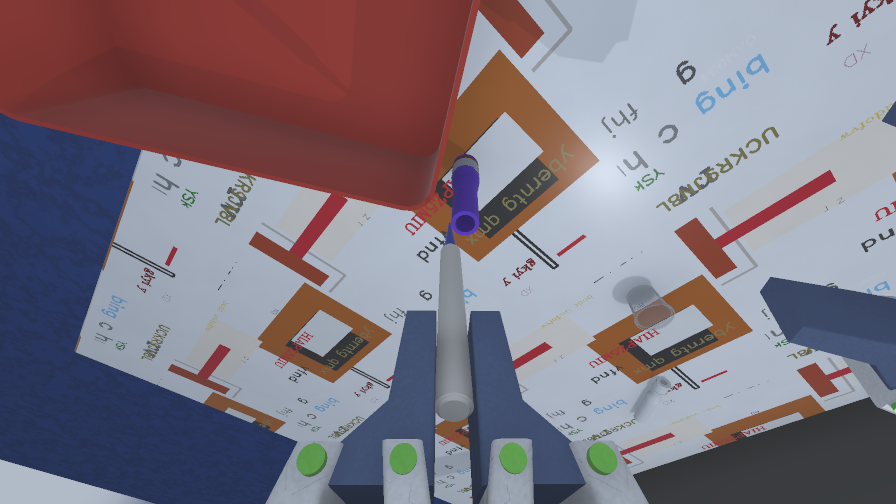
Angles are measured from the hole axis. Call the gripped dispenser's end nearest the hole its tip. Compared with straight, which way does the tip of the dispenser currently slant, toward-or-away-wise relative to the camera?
Away from the camera
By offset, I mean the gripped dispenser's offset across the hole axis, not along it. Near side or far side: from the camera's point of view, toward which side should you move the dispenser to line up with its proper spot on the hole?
Far side
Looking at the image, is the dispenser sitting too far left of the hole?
Yes
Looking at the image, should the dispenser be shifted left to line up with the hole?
No
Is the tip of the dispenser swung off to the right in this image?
No.
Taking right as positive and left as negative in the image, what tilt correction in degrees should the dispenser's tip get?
3°
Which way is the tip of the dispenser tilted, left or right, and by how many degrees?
Left, 3 degrees
